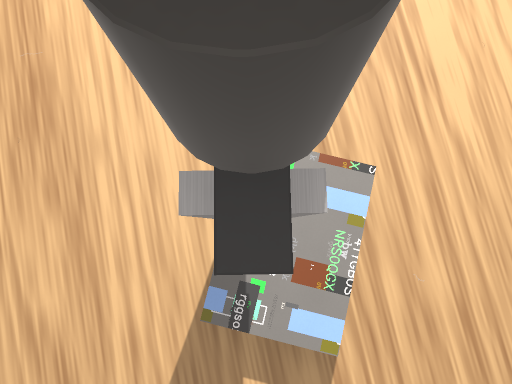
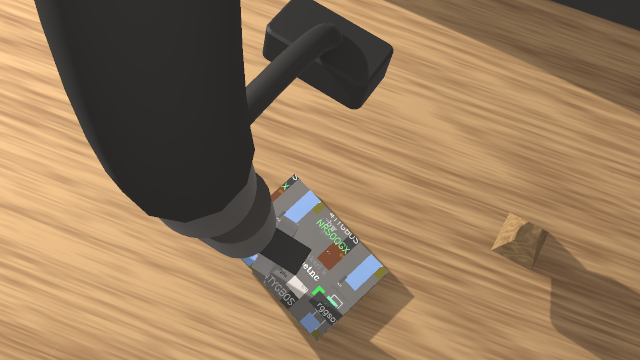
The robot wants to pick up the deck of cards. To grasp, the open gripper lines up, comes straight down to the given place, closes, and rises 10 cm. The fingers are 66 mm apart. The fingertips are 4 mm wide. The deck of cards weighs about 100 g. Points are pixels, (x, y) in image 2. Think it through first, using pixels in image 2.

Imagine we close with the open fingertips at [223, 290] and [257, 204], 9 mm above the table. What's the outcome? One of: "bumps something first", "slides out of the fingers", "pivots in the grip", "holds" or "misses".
Way in: clear.
The fingers overlap it by 11 mm from their tips.
They meet a corner or a slope.
That's too steep for friction to hold.
Answer: slides out of the fingers
